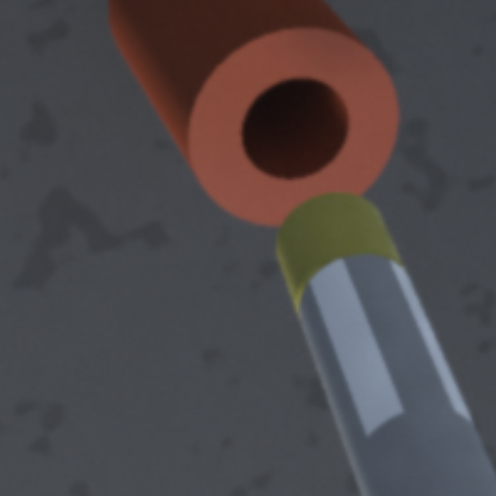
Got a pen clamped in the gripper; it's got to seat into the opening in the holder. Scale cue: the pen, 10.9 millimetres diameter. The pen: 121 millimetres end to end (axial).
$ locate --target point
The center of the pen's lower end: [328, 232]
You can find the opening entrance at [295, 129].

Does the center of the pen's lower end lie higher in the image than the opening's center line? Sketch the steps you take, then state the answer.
Leading end at [328, 232], opening at [295, 129]
Gap along the axis ≈ 15.1 mm
Pushed straight in, it lands at [286, 172]
Its miss has a component of 41.4 px down in the image
Scale that way ≈ 8.54 px/mm
Offset = 41.4 / 8.54 = 4.8 mm
=> No

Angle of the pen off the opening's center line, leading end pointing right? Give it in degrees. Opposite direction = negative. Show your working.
Leading end at [328, 232]
30 mm back along its center line: [402, 419]
If it were straight, that would be at [429, 377]
The difference has a component of 29.3 px left
At about 11.17 px/mm, that's 29.3 / 11.17 = 2.6 mm
Its rear end leans asin(2.6 / 30) = 5° that way, so its leading end points right
=> 5

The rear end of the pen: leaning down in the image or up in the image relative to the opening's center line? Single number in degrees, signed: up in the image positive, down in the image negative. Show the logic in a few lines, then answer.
Leading end at [328, 232]
30 mm back along its center line: [402, 419]
If it were straight, that would be at [429, 377]
The difference has a component of 36.8 px down in the image
At about 9.67 px/mm, that's 36.8 / 9.67 = 3.8 mm
Its rear end leans asin(3.8 / 30) = 7° that way, so its leading end points up in the image
=> -7

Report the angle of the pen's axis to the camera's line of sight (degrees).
36 degrees

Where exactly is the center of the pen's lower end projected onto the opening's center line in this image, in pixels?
[338, 186]
